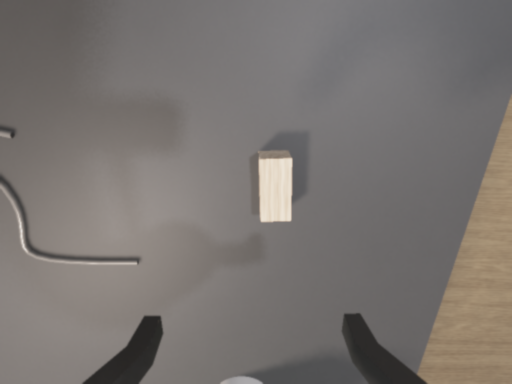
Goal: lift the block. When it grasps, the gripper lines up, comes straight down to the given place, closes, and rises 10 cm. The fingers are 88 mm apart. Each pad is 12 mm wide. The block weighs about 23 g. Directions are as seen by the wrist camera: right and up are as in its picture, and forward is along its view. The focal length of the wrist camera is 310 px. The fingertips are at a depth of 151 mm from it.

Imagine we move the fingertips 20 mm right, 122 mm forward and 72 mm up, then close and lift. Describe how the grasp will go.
It's held firmly, and lifts cleanly.

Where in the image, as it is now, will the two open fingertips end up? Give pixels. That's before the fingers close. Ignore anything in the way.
[226, 183] and [326, 183]

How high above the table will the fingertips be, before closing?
9 mm

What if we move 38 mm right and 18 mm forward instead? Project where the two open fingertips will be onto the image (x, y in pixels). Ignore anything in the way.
[242, 310] and [403, 308]

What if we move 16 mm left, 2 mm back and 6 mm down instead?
[127, 338] and [310, 336]

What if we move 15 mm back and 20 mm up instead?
[151, 295] and [352, 293]

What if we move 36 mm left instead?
[89, 324] and [270, 322]

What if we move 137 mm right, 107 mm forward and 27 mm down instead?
[366, 302] and [471, 301]
